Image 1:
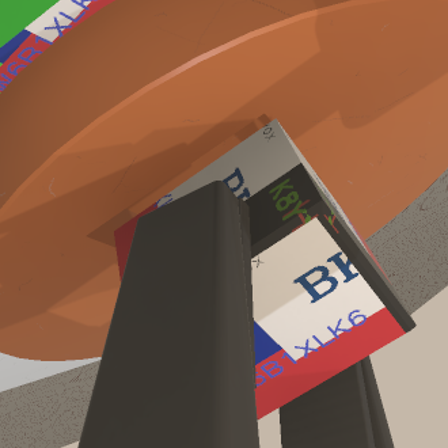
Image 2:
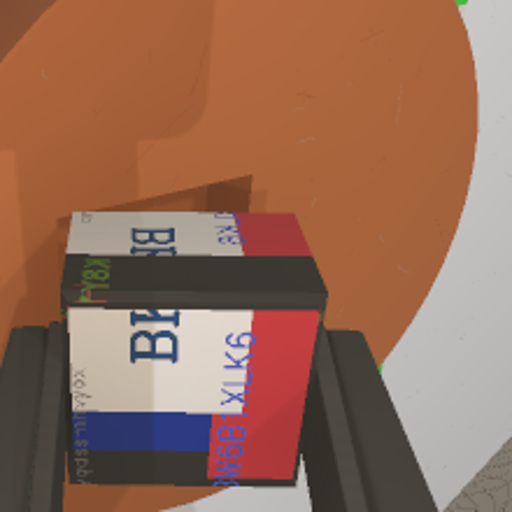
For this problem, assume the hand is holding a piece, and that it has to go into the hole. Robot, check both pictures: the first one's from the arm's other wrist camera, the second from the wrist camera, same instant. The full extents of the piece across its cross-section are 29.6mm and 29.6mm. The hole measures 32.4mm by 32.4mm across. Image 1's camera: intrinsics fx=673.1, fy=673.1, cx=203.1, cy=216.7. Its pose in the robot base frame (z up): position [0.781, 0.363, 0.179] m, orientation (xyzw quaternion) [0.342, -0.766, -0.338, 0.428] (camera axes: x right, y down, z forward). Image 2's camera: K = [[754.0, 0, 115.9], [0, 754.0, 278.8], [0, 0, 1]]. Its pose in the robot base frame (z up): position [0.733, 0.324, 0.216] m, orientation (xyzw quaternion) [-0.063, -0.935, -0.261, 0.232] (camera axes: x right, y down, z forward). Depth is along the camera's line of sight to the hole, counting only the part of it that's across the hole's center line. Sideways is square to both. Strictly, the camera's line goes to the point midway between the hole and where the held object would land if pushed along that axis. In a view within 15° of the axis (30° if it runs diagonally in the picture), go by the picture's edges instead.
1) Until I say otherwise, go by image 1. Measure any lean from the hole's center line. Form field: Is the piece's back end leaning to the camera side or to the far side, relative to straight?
The back end leans 29° to the camera side.

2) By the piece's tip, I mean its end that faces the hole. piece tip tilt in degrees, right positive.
5

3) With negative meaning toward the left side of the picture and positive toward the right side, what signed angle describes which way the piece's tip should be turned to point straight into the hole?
-5°

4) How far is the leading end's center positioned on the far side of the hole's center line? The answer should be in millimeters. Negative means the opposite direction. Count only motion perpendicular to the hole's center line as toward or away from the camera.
-1.1

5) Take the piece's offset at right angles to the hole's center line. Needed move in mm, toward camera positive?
-1.1 mm

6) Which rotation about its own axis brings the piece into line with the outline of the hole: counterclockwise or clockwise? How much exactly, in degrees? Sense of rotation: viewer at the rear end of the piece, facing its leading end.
0°

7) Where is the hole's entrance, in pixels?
(214, 205)

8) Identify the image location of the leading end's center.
(243, 231)

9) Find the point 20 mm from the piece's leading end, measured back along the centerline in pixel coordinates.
(277, 319)

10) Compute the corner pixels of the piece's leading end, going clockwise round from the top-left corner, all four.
(121, 227), (271, 123), (354, 235), (220, 319)

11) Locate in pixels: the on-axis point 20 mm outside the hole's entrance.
(270, 308)

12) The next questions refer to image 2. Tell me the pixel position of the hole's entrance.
(157, 291)

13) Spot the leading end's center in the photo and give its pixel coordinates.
(178, 302)

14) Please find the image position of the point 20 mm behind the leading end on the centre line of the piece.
(186, 389)

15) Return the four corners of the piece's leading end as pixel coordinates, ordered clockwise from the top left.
(80, 214), (285, 216), (265, 379), (84, 377)

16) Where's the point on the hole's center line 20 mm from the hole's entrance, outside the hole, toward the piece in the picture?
(233, 361)

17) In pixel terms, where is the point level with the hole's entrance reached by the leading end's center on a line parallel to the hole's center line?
(153, 279)

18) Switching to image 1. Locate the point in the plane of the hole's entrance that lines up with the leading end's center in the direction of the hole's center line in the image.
(224, 196)
